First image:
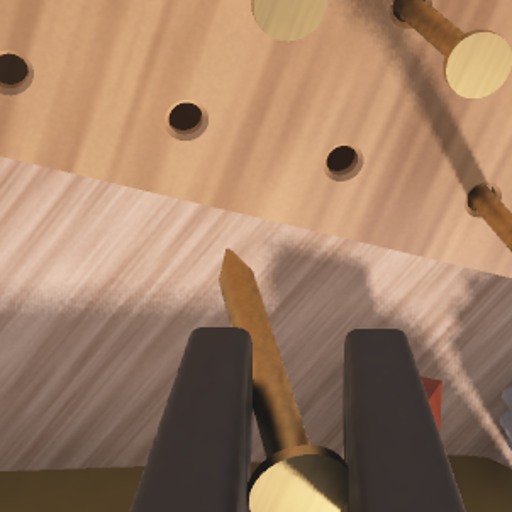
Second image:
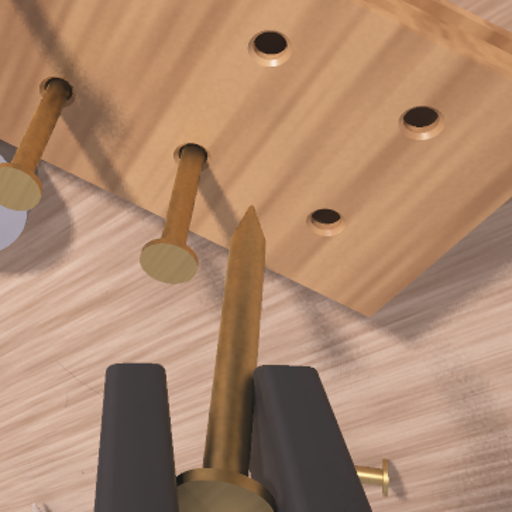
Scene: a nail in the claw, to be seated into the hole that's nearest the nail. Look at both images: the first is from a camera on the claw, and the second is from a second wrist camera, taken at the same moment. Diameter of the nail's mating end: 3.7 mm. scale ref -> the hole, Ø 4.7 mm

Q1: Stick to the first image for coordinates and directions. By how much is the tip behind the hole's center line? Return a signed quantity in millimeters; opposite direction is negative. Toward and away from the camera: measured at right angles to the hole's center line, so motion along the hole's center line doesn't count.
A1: 0.7
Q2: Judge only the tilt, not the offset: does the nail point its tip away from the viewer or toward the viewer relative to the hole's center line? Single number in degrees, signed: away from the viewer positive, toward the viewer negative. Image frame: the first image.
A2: -1.3
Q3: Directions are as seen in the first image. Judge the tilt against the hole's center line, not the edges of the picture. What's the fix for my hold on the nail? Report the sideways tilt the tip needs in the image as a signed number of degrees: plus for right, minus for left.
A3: -1.6°
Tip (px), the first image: x=228, y=250
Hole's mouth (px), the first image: x=186, y=120
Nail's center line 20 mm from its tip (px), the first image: x=263, y=369
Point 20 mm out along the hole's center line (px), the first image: x=210, y=186
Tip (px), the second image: x=251, y=207
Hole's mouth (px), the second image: x=269, y=48
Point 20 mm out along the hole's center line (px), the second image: x=257, y=136
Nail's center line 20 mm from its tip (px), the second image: x=237, y=353
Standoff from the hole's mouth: 33.5 mm
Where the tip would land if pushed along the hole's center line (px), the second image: x=273, y=43
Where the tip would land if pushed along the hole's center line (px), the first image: x=184, y=126
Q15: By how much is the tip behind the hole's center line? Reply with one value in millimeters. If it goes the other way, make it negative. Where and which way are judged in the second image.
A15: -0.9
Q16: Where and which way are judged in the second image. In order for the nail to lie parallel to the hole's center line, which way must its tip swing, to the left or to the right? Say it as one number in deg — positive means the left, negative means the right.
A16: -1.3
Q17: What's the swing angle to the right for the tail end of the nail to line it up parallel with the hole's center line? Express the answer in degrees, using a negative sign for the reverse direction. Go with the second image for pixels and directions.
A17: -1.3
